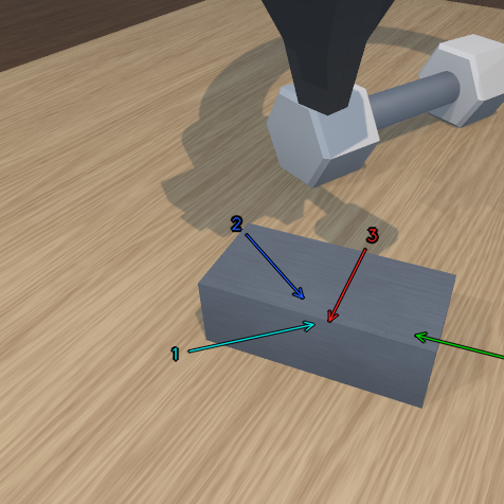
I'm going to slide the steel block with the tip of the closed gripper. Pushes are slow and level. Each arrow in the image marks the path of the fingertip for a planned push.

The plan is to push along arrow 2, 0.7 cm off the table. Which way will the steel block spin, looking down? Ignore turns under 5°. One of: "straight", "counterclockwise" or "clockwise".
counterclockwise
